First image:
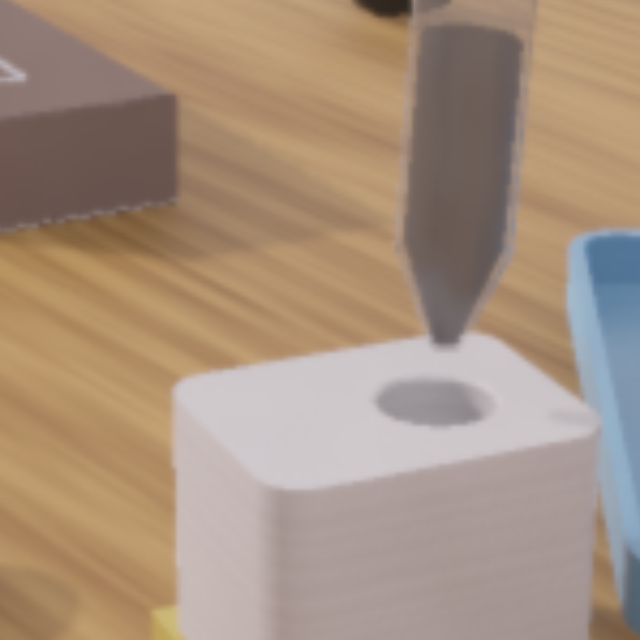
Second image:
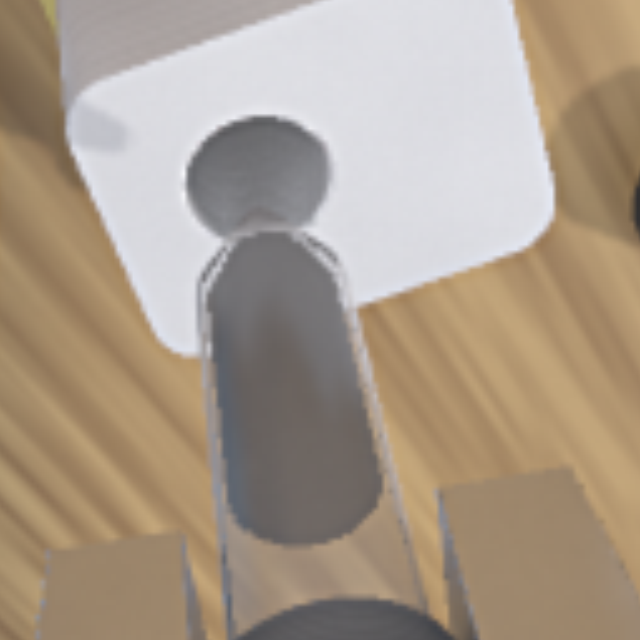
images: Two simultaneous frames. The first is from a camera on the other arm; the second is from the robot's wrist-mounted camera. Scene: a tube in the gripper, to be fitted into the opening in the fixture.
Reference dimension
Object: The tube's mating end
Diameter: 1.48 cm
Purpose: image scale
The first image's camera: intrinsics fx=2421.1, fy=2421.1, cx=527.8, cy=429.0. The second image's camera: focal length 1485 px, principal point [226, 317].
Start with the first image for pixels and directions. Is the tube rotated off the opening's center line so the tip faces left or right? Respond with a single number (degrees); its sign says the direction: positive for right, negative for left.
-3
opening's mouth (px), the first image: [436, 399]
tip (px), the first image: [444, 347]
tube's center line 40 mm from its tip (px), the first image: [471, 39]
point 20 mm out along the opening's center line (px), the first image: [440, 252]
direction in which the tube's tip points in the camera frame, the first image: [-0.10, 0.91, 0.40]
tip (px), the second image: [260, 222]
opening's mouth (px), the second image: [258, 184]
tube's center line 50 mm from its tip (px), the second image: [320, 579]
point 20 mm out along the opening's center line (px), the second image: [289, 290]
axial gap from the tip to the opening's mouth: 7 mm
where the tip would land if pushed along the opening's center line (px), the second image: [250, 187]
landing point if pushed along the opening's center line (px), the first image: [442, 398]
